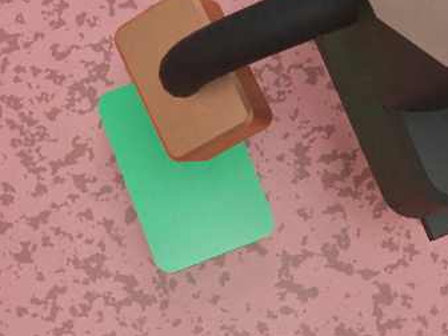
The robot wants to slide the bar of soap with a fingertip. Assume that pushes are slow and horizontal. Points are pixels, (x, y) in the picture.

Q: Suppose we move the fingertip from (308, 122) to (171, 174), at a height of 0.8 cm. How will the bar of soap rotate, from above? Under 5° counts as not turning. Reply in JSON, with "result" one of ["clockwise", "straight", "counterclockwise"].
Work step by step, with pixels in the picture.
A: In the picture, it goes mostly left.
The center of mass is at (186, 167).
The push's line passes through the center of mass.
Pushing left, through the center of mass, slides it with almost no turn.
Answer: {"result": "straight"}
